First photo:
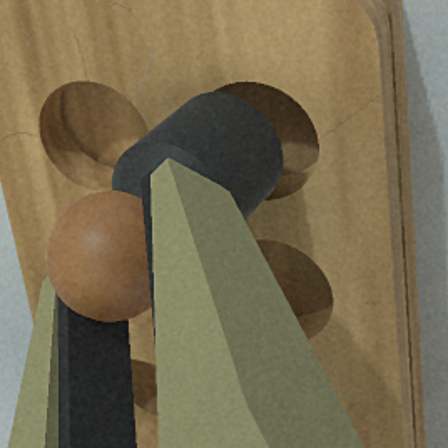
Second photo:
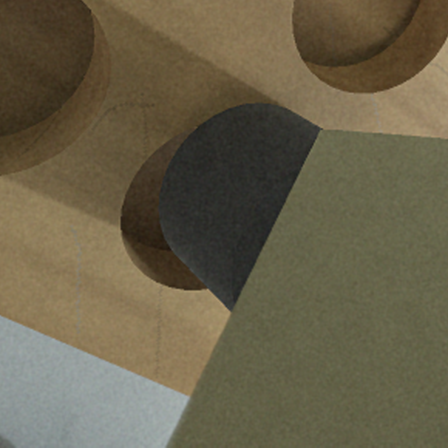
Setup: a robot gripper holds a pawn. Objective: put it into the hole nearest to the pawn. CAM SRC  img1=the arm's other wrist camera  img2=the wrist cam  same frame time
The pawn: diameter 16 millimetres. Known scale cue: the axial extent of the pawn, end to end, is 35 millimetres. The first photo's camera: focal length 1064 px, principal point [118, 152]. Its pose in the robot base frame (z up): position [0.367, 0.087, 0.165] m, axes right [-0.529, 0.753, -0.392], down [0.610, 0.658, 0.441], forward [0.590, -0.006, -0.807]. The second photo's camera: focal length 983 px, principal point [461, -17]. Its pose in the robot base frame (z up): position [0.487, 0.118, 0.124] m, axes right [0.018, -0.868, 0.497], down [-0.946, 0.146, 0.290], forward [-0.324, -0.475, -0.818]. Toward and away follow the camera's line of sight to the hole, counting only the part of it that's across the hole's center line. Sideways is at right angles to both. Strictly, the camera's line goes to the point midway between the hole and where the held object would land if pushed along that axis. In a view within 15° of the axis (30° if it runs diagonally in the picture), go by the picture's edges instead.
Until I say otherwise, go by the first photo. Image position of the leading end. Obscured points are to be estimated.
[228, 147]
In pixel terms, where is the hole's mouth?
[253, 142]
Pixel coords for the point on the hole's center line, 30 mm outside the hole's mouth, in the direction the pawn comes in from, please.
[172, 264]
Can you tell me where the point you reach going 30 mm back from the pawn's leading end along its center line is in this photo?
[102, 263]
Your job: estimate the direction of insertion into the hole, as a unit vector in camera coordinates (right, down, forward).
[0.39, -0.44, 0.81]
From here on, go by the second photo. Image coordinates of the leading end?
[244, 187]
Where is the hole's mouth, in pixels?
[217, 206]
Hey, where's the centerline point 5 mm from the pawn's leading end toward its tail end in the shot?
[268, 207]
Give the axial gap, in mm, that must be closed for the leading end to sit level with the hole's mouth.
1.6 mm
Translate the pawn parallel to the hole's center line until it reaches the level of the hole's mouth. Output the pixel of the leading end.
[238, 179]
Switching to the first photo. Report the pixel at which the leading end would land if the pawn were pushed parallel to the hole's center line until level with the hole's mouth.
[232, 142]
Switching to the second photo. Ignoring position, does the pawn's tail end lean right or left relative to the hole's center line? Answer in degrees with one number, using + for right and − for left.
+9
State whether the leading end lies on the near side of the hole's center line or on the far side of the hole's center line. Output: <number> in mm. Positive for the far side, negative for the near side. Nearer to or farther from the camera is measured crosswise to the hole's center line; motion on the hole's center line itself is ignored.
-1.1
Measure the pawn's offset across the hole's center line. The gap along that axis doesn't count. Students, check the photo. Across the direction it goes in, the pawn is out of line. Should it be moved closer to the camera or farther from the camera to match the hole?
Farther
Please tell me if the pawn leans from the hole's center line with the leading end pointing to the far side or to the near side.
Far side
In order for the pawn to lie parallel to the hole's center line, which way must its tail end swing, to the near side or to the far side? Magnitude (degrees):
Far side, 3°
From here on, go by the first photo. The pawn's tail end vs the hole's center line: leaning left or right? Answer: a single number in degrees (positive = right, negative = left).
-8
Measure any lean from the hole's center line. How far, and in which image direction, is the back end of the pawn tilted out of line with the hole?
8° to the left
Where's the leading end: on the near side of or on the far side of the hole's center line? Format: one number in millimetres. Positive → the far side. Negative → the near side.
+1.8
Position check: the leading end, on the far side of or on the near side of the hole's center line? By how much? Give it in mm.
Far side, 1.8 mm
